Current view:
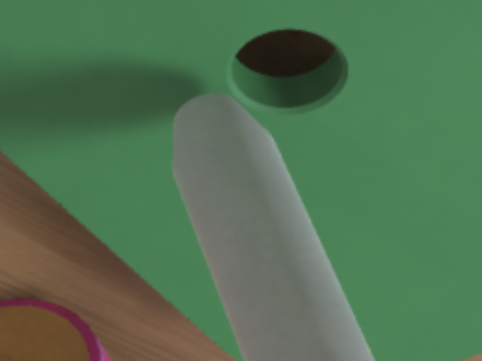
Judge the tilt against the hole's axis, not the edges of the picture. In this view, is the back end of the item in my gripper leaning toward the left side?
No
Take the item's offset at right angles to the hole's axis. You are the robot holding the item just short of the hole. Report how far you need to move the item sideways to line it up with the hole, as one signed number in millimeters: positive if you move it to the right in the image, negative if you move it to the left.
+7.3 mm
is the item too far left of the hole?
yes
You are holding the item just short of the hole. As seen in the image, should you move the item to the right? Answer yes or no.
Yes
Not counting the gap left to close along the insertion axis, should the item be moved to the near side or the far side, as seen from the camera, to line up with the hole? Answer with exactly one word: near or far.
near
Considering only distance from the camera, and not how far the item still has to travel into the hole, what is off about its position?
It is too far from the camera
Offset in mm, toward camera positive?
-1.5 mm
